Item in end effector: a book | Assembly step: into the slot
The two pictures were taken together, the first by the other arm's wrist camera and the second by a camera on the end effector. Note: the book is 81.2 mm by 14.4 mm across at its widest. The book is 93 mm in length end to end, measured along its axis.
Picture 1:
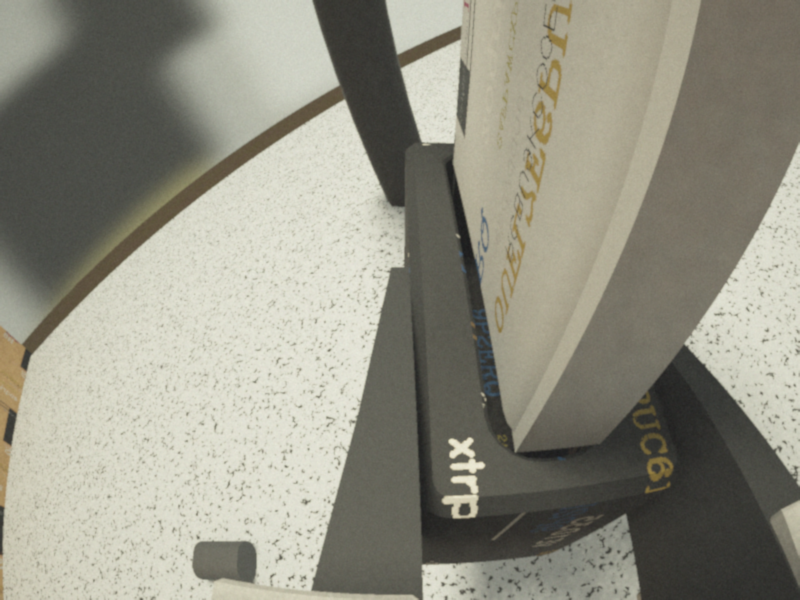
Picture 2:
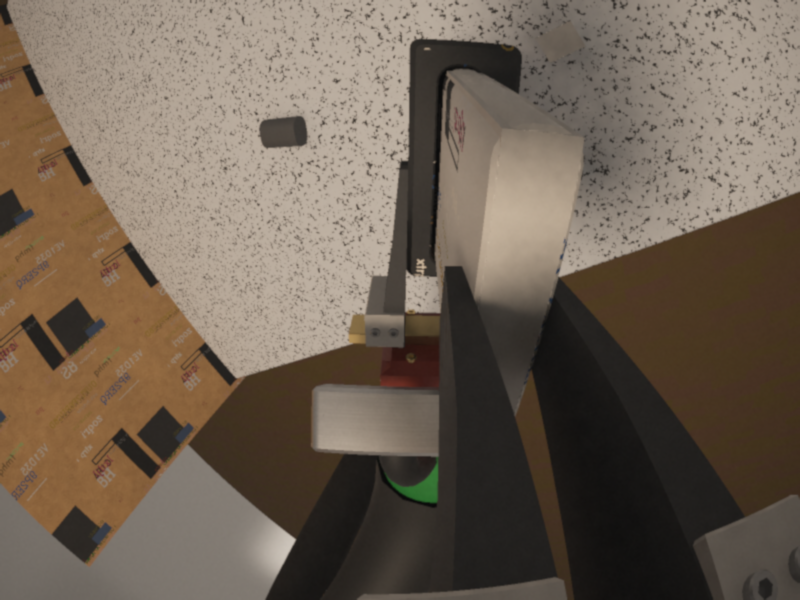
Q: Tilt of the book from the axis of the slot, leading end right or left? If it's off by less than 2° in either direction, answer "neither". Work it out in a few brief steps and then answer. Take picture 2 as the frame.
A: Leading end at (458, 175)
50 mm back along its center line: (476, 236)
If it were straight, that would be at (477, 236)
The difference has a component of 0.7 px left
At about 3.64 px/mm, that's 0.7 / 3.64 = 0.2 mm
Its rear end leans asin(0.2 / 50) = 0° that way
Final answer: neither
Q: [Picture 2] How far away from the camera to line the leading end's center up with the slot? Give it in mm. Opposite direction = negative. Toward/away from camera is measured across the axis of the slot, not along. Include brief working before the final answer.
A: Picture 2: leading end at (458, 175), slot at (456, 174)
Picture 1: leading end at (507, 248), slot at (503, 249)
Let g be the gap along the axis, d the offset away from picture 2's camera, and s the offset to the right in picture 2
s ≈ 0.7 mm
In picture 2 it looks 0.4 mm out along the axis: 0.34 g + 0.94 d - 0.01 s = 0.4
In picture 1 it looks 0.4 mm out along the axis: 0.79 g - 0.47 d + 0.38 s = 0.4
Solving: g = 0.4 mm, d = 0.3 mm
Final answer: -0.3
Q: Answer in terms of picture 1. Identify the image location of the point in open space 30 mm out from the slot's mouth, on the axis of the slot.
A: (531, 100)
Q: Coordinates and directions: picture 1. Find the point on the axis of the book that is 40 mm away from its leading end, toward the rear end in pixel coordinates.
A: (545, 37)
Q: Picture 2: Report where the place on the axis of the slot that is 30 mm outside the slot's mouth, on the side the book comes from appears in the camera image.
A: (465, 206)
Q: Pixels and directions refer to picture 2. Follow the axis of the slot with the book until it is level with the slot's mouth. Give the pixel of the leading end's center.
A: (458, 174)
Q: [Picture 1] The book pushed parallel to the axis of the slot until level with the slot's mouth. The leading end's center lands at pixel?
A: (507, 249)
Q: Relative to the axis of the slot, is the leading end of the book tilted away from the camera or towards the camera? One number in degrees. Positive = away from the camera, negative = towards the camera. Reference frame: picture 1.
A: 0
